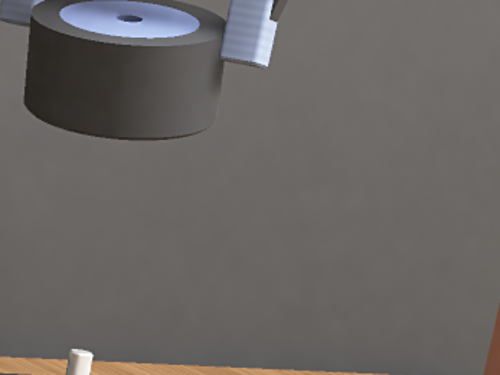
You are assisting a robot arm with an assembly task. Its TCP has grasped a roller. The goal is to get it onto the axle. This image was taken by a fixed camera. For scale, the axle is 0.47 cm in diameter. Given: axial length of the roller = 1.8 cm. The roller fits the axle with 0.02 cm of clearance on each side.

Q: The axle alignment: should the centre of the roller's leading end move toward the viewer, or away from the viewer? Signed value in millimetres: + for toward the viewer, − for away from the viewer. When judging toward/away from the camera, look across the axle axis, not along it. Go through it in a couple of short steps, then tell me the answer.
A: Leading end at (119, 111), axle at (81, 351)
Gap along the axis ≈ 48.9 mm
Pushed straight on, it lands at (75, 352)
Its miss has a component of 2.2 px toward the viewer
Scale that way ≈ 0.88 px/mm
Offset = 2.2 / 0.88 = 2.5 mm
=> -2.5
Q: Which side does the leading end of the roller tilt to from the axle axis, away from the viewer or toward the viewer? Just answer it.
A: Away
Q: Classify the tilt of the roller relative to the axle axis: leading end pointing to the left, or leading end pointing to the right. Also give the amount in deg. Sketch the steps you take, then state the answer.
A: Leading end at (119, 111)
10 mm back along its center line: (124, 61)
If it were straight, that would be at (129, 60)
The difference has a component of 3.8 px to the left
At about 5.16 px/mm, that's 3.8 / 5.16 = 0.7 mm
Its back end leans asin(0.7 / 10) = 4° that way, so its leading end points to the right
=> 4 degrees right
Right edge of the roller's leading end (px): (216, 120)
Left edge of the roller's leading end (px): (23, 102)
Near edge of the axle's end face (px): (81, 353)
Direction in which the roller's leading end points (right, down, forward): [-0.05, 0.90, 0.43]
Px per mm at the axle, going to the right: 5.0
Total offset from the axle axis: 2.7 mm
